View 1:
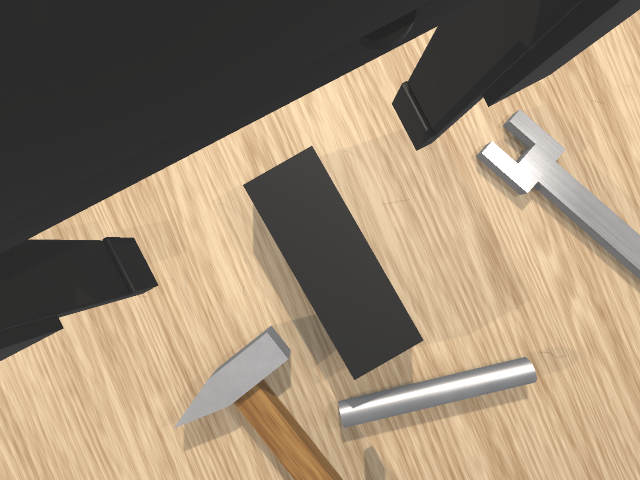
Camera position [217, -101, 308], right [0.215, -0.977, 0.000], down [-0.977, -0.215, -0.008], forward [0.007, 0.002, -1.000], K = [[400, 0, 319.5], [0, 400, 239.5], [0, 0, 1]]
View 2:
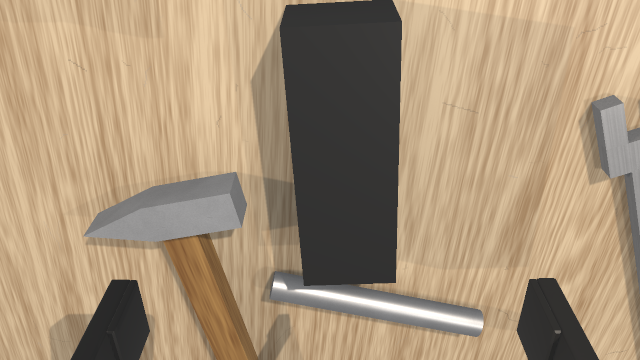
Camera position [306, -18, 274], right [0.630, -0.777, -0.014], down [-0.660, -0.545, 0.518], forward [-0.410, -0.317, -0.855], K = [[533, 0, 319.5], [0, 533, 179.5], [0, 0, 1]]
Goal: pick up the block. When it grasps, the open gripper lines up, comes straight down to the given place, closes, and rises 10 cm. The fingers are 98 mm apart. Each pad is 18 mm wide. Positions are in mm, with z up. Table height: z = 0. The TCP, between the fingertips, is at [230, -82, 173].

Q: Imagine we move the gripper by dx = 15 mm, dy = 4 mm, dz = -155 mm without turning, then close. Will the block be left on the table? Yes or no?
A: No

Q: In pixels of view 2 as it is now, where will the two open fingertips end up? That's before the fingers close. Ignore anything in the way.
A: [244, 60] and [442, 57]

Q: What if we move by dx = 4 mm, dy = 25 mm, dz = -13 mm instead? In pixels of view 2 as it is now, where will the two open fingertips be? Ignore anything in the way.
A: [84, 219] and [456, 217]

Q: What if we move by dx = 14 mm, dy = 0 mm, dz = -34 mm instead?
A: [200, 199] and [523, 197]
